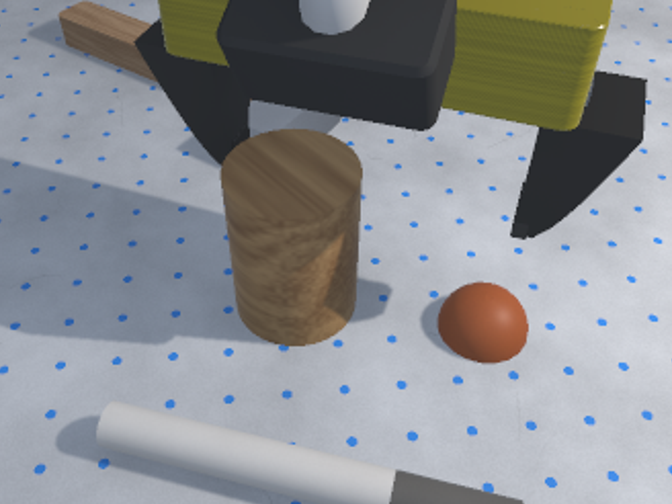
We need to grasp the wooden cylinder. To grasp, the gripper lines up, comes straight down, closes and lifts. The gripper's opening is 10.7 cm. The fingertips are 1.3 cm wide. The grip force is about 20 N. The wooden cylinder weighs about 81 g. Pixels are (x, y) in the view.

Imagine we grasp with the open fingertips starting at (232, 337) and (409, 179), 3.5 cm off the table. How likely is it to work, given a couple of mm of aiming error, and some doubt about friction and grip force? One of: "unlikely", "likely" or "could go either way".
likely
